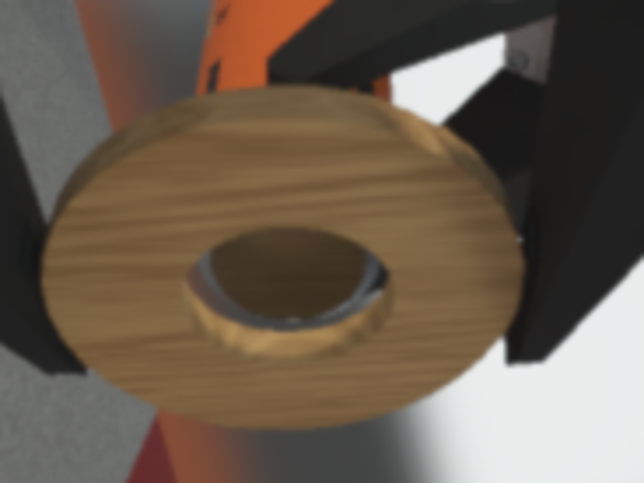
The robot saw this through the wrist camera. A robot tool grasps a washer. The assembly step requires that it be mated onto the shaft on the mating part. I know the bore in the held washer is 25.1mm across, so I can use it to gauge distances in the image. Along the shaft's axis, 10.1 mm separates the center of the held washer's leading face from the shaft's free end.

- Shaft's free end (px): [288, 263]
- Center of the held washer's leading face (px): [288, 268]
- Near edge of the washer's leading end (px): [299, 83]
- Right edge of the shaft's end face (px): [366, 268]
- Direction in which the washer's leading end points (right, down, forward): [-0.09, -0.81, 0.58]
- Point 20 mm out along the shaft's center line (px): [283, 371]
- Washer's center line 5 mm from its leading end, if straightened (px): [287, 295]
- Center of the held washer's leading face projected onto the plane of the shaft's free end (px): [290, 216]
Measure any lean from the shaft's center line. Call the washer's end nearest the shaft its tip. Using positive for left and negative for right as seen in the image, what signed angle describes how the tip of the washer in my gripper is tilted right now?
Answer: 3.3°
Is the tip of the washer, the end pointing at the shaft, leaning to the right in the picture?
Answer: No
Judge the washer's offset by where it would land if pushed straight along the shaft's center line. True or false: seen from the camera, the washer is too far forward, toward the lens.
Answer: True
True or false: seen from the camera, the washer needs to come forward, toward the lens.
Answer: False
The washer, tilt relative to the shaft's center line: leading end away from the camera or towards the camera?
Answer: Towards
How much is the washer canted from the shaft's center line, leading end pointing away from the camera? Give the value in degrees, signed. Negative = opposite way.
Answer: -8.0
